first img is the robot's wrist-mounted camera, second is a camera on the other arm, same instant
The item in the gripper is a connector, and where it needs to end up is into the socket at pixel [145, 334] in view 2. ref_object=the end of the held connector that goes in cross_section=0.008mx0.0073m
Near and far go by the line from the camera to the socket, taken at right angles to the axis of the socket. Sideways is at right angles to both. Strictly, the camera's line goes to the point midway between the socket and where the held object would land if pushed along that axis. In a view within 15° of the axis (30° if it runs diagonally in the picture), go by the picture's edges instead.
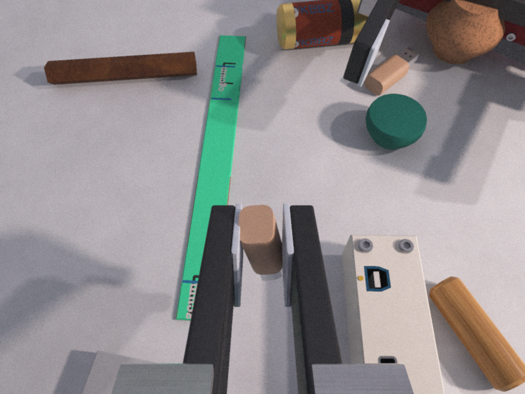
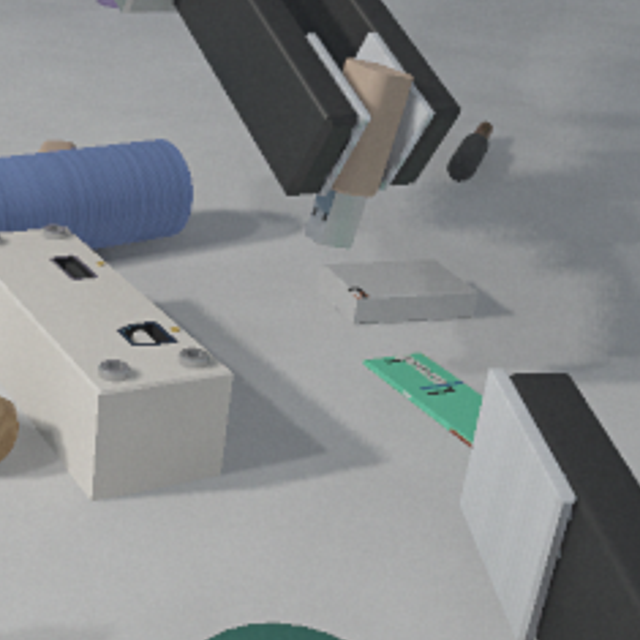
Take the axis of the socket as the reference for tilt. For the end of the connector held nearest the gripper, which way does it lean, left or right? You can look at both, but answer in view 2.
right

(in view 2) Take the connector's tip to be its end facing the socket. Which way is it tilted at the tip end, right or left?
left

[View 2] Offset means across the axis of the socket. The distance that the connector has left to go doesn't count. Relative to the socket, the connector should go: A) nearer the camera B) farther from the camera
A

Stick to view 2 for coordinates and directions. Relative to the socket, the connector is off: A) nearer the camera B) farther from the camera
B

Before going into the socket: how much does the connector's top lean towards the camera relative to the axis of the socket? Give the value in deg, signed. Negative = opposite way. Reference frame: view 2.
-4
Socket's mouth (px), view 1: [377, 278]
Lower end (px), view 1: [272, 270]
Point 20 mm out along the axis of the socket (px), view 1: [390, 260]
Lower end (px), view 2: [325, 241]
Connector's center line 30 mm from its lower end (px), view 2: [369, 99]
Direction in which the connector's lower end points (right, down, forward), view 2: [-0.21, 0.89, 0.40]
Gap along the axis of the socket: 15 mm
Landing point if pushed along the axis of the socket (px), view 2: [315, 305]
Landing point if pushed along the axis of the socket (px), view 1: [271, 282]

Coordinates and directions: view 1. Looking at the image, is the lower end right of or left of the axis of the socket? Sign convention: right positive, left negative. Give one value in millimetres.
-38

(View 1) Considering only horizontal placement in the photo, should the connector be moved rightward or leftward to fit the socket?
It should be moved rightward.

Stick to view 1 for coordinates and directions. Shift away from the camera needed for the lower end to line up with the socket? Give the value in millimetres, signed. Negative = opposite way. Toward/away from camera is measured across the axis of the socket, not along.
19

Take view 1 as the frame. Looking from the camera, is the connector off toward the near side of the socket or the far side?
Near side
